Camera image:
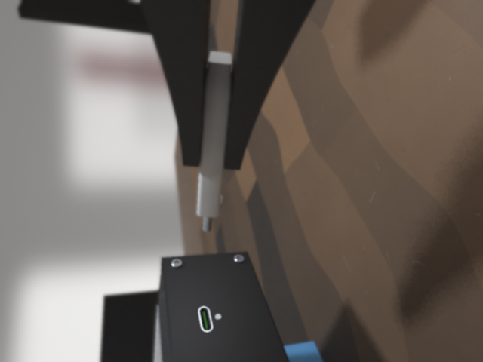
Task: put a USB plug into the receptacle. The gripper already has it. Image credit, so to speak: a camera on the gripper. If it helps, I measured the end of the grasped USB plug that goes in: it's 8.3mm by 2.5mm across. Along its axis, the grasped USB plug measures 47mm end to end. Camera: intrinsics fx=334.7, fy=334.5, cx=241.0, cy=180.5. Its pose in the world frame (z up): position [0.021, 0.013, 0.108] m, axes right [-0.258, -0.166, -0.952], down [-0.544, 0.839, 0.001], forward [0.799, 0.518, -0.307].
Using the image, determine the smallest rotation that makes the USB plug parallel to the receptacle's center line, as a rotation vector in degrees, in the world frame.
[3, 0, 0]
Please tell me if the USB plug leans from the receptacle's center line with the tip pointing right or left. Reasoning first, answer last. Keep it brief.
Tip at (207, 222)
30 mm back along its center line: (214, 128)
If it were straight, that would be at (221, 128)
The difference has a component of 6.4 px left
At about 4.09 px/mm, that's 6.4 / 4.09 = 1.6 mm
Its tail end leans asin(1.6 / 30) = 3° that way, so its tip points right
Final answer: Right
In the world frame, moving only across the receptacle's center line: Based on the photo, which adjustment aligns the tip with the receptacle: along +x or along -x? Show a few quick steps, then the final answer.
Move right ≈ 4.1 mm, along [-0.29, 0.00, -0.96]
Move to the far side ≈ -5.2 mm, along [0.96, 0.00, -0.29]
x: 4.1 × -0.29 + -5.2 × 0.96 = -6.2 mm
Final answer: -x
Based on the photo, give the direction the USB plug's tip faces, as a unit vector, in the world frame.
[0.00, 1.00, -0.06]
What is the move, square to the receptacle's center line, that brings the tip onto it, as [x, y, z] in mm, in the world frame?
[-6.2, 0.0, -2.4]
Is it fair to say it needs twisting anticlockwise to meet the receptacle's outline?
Yes
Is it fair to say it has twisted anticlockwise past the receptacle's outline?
No
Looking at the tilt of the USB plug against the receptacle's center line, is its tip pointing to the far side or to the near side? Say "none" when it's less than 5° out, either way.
none
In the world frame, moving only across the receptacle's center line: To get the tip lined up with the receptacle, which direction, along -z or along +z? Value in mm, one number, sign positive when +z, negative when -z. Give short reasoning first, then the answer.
Move right ≈ 4.1 mm, along [-0.29, 0.00, -0.96]
Move to the far side ≈ -5.2 mm, along [0.96, 0.00, -0.29]
z: 4.1 × -0.96 + -5.2 × -0.29 = -2.4 mm
Final answer: -2.4
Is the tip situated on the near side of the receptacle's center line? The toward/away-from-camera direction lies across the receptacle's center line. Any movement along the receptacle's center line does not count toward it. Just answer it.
No
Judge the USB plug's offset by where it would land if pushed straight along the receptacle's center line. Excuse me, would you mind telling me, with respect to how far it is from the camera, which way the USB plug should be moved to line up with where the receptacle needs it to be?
Nearer the camera
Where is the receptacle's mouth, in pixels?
(205, 318)
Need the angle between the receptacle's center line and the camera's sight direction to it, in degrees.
36°
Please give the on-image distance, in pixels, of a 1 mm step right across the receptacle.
3.0
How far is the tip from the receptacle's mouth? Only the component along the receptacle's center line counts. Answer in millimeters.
36.8 mm
